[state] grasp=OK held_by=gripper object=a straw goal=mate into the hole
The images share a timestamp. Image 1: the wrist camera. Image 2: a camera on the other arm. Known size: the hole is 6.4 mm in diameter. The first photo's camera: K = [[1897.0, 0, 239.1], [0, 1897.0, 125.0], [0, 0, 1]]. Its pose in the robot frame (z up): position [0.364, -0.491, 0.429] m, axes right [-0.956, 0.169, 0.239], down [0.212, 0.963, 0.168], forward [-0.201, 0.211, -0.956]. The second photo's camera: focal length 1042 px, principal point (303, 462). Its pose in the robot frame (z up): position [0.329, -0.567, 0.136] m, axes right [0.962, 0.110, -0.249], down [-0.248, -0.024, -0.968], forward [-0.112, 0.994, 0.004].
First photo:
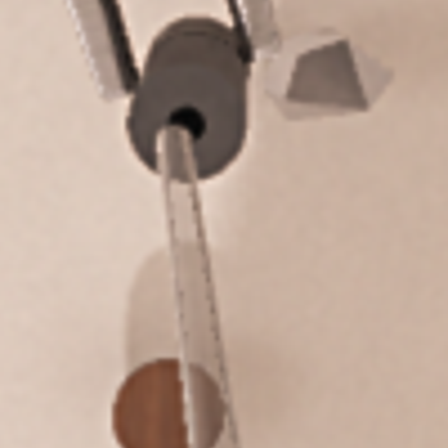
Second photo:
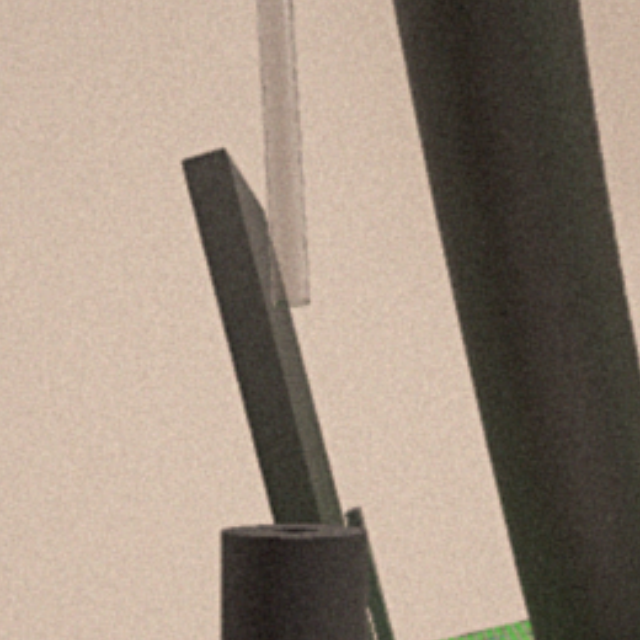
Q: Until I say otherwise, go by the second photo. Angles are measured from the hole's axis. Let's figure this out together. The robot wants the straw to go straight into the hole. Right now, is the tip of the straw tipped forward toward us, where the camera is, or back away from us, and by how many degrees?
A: Forward toward us, 5.9 degrees.
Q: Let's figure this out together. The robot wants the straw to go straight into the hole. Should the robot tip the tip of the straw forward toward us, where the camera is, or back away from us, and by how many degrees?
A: Back away from us, 5.9 degrees.
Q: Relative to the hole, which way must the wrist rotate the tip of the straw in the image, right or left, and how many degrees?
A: Left, 3.5 degrees
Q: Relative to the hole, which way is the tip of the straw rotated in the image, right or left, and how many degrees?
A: Right, 3.5 degrees
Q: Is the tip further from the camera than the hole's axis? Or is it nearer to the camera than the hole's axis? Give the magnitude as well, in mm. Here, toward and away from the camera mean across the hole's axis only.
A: Nearer, 4.1 mm
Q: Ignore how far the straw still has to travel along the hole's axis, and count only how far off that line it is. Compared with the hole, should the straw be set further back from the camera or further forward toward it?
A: Further back
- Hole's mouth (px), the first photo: (186, 124)
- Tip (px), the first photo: (173, 141)
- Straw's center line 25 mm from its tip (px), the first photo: (181, 197)
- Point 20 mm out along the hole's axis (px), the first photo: (181, 152)
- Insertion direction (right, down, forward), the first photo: [0.01, -0.22, 0.98]
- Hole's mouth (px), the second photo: (294, 530)
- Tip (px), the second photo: (291, 303)
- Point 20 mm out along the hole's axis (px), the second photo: (295, 383)
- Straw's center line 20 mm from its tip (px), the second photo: (283, 155)
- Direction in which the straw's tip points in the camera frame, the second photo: [0.06, 1.00, -0.08]
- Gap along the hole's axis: 30.3 mm
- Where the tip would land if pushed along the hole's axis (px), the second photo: (290, 533)
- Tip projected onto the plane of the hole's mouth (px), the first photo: (182, 100)
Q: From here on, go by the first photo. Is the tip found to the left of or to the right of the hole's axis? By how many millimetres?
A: Left, 0.7 mm
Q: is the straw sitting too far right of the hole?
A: no
